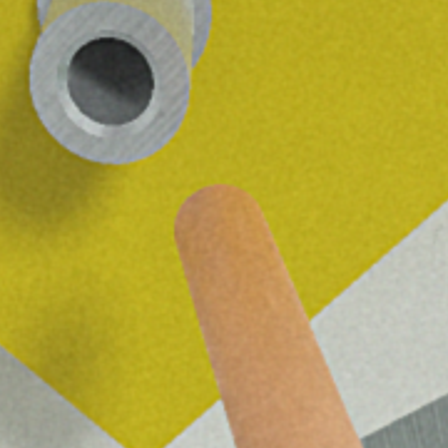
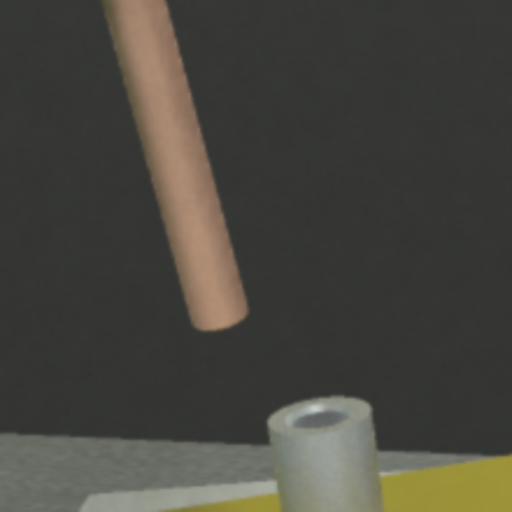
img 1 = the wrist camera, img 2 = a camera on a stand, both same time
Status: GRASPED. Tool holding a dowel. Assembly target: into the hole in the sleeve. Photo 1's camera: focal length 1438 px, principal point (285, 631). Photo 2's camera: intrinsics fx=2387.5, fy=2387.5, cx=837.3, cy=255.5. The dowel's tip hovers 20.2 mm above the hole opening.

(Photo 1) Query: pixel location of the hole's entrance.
(109, 85)
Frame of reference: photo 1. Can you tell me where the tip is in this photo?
(218, 227)
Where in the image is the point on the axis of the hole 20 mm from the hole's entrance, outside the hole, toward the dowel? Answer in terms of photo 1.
(95, 154)
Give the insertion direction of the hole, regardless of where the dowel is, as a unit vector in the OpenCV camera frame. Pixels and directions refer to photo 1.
[-0.03, -0.62, 0.78]
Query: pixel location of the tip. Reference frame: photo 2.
(220, 318)
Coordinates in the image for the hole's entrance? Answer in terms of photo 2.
(319, 415)
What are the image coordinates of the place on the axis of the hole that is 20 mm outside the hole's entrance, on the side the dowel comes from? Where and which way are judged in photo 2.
(303, 301)
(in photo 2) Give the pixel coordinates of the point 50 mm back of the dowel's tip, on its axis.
(140, 27)
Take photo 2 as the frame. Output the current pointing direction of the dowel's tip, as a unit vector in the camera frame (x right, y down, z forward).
[0.13, 0.89, 0.43]
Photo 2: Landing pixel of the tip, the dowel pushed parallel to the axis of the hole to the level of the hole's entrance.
(238, 435)
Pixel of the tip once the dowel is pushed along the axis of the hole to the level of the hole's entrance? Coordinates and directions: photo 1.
(220, 152)
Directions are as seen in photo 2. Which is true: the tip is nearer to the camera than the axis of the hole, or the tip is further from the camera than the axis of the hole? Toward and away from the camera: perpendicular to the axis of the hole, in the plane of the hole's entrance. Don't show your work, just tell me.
Nearer
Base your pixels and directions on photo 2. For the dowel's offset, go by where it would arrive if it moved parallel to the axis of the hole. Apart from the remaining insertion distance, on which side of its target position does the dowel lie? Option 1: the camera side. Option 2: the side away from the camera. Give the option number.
1
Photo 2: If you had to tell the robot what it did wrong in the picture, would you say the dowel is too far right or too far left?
I'd say it's too far left.
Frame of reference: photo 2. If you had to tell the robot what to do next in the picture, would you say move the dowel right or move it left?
I'd say move it right.
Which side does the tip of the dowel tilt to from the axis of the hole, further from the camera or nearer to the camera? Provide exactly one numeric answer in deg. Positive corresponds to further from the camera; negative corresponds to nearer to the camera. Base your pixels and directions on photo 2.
+6.3
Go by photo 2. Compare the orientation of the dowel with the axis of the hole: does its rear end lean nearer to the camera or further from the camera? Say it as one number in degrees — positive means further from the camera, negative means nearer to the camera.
-6.3
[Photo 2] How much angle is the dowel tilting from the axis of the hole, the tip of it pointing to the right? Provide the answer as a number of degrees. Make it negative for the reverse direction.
+5.8
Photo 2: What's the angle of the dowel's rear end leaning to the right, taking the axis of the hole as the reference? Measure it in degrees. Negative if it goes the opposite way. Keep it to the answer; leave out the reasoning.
-5.8
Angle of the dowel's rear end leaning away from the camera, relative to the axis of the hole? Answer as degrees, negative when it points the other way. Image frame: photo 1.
-1.5
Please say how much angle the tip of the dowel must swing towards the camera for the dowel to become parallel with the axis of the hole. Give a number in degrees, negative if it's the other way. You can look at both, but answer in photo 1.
+1.5
